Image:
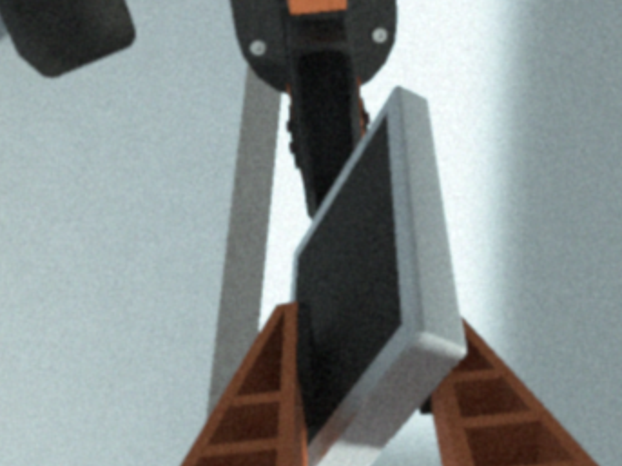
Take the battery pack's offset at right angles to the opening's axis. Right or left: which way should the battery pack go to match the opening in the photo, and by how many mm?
Left, 4.2 mm
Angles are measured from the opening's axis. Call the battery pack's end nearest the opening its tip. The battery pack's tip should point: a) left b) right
a
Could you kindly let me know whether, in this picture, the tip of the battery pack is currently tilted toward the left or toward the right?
The tip is tilted toward the right.
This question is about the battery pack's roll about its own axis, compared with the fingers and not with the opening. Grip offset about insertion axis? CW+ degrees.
+32°
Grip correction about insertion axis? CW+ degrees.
-32°
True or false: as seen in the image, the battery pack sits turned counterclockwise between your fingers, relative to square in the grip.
False
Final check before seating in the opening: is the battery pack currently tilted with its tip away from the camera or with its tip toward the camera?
It is tilted with its tip 4° toward the camera.
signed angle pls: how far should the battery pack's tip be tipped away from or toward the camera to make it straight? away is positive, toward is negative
+4°
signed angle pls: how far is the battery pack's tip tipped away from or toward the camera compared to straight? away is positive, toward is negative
-4°
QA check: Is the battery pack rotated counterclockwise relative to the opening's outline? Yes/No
No
